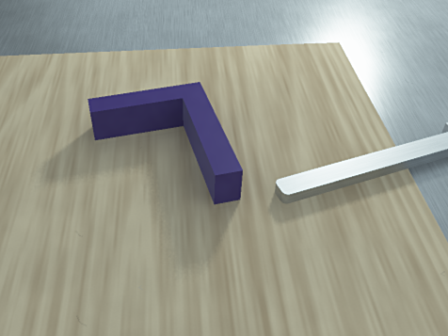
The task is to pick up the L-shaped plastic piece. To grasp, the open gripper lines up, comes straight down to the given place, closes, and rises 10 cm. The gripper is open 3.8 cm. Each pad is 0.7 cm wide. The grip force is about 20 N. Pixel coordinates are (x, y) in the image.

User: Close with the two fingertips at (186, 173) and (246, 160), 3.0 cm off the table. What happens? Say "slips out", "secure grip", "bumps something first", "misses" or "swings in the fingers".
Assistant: misses
